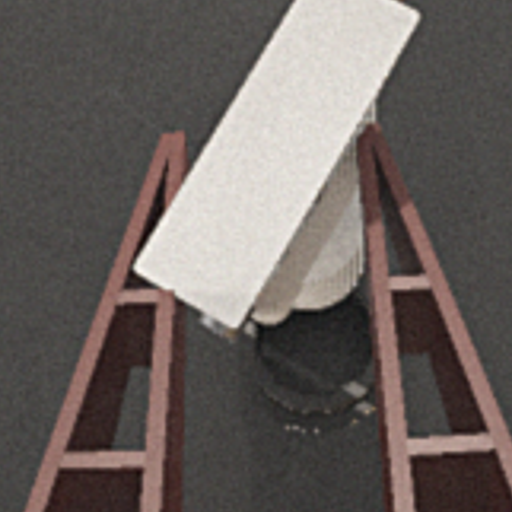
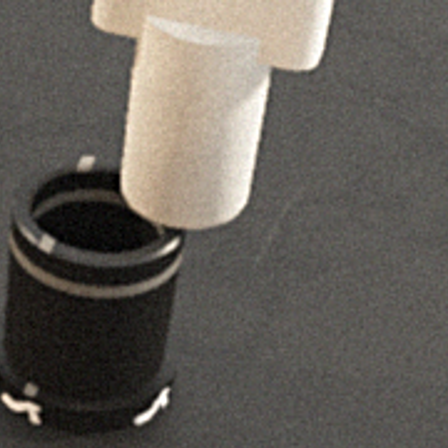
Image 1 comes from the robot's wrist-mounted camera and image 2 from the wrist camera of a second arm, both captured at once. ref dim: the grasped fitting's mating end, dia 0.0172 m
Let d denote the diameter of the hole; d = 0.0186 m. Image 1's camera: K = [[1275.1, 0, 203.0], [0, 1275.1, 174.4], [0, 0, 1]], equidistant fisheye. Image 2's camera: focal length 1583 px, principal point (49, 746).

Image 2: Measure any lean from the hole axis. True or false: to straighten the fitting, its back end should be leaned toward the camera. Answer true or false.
true

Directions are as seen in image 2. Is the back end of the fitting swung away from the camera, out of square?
Yes

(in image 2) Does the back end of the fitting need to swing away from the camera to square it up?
No

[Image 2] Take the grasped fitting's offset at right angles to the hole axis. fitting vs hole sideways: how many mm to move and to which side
10.9 mm, left

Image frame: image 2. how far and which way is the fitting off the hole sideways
10.9 mm right

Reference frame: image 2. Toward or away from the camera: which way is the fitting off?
Away from the camera

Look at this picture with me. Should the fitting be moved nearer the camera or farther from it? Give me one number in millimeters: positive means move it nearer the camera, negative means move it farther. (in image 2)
+5.2 mm
